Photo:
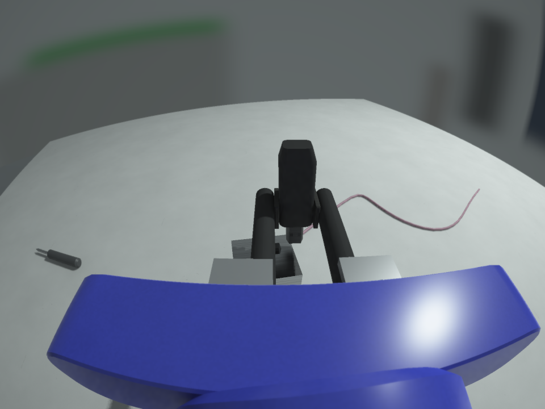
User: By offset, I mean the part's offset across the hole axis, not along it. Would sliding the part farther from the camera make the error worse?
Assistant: Yes

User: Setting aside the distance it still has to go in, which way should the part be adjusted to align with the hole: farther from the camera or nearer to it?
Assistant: Nearer

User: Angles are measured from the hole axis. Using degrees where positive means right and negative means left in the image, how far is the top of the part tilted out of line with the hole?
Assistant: -2°

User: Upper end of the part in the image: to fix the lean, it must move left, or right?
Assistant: right

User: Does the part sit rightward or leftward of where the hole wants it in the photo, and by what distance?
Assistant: Rightward, 11 mm

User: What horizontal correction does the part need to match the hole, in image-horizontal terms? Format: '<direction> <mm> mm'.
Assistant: left 11 mm

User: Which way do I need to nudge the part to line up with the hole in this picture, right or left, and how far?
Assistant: Left, 11 mm

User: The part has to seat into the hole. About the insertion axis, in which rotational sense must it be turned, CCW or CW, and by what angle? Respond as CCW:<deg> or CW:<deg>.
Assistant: CCW:11
